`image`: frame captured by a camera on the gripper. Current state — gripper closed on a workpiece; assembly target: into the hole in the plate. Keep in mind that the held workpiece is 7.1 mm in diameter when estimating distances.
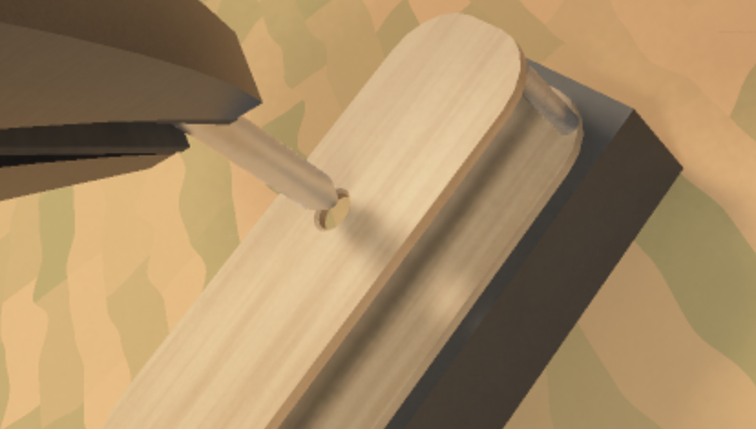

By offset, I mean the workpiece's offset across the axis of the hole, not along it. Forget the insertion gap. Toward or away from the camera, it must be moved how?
Away from the camera

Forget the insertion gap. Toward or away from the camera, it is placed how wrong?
Too much toward the camera

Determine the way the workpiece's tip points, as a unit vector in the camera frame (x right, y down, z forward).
[0.41, 0.49, 0.77]

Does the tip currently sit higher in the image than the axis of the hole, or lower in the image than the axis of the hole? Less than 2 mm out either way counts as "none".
none

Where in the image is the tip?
(330, 201)

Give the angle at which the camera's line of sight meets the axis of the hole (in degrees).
52

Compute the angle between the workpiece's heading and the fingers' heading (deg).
30

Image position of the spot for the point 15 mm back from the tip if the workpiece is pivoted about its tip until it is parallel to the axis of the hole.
(270, 163)

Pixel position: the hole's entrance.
(332, 209)

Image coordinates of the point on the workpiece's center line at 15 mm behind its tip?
(275, 164)

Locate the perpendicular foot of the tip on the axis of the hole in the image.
(322, 203)

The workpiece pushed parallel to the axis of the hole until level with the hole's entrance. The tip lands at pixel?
(340, 207)

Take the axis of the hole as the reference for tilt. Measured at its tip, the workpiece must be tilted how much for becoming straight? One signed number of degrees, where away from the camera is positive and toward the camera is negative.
-5°

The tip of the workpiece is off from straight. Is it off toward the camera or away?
away

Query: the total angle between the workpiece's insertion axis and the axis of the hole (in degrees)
5
